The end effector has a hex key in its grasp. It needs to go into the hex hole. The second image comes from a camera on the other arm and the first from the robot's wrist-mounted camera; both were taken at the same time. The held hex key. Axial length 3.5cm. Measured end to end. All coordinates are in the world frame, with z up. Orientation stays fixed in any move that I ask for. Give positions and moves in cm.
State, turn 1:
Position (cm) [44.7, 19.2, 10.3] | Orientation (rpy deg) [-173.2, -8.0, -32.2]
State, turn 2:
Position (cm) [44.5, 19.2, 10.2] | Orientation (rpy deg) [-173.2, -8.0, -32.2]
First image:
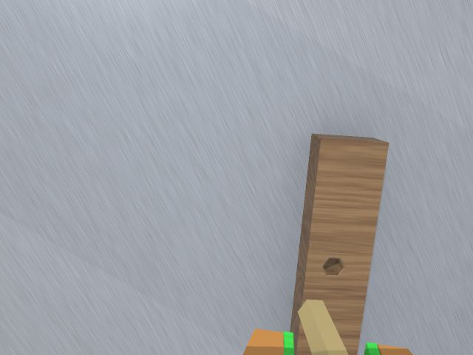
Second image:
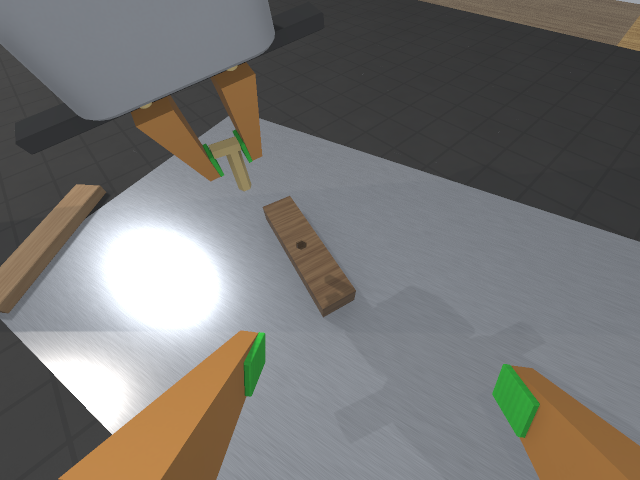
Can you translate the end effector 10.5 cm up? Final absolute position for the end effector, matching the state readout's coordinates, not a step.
[44.5, 19.2, 20.7]
